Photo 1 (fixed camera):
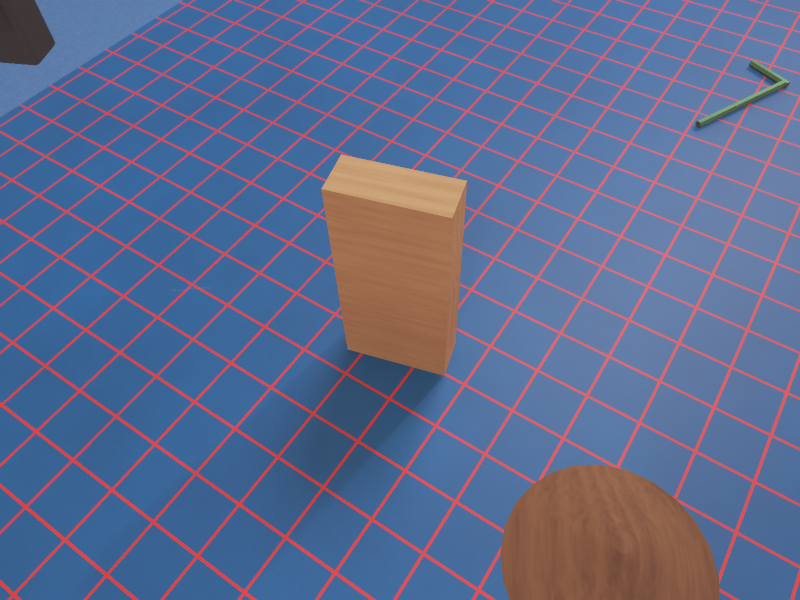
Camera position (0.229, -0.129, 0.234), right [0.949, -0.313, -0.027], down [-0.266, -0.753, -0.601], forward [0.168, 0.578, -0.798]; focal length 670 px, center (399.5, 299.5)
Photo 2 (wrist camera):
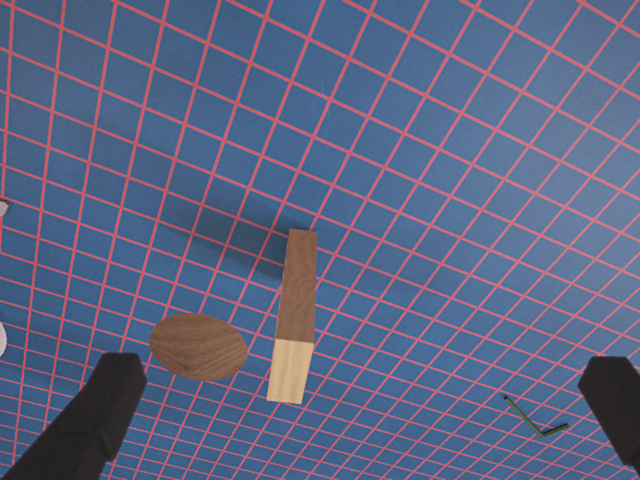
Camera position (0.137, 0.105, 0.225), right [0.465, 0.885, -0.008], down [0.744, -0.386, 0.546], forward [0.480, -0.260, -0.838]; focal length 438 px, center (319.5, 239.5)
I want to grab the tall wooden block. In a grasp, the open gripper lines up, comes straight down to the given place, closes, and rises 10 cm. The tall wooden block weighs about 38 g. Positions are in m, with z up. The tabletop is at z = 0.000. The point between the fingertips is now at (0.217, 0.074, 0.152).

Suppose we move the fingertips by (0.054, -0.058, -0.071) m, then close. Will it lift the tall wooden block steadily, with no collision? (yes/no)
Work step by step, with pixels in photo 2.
Open fingertips: (175, 355) and (401, 357)
Their height above the table: 0.080 m
Way in: clear.
The fingers overlap it by 0.011 m from their tips.
Width at the pads: 0.017 m
Once gripped, the pads press on it head-on.
Weight: about 38 g
Center of mass: (294, 306), 0.001 m horizontally from the middle of where it's gripped
The pads can hold that.
Answer: yes
